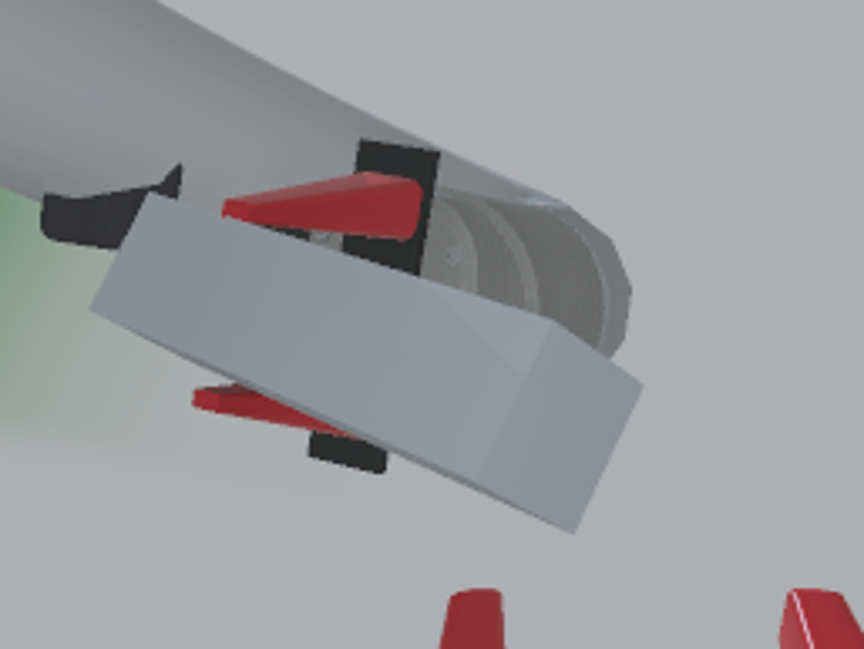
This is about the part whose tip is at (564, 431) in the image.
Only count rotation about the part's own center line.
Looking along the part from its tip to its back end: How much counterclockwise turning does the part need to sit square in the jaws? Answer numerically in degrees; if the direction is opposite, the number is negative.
+20
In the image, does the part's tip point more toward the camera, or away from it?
Toward
